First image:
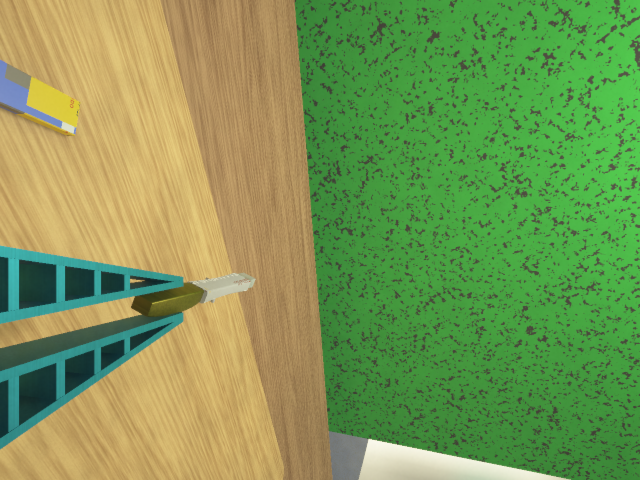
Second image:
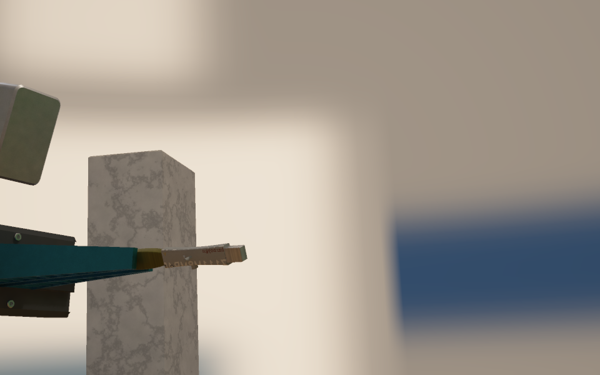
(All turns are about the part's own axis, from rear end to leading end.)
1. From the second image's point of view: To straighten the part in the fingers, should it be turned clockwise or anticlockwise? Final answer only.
clockwise

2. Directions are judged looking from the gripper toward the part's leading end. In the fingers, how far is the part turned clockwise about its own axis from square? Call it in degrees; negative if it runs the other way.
24

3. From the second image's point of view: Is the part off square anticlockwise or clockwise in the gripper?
anticlockwise
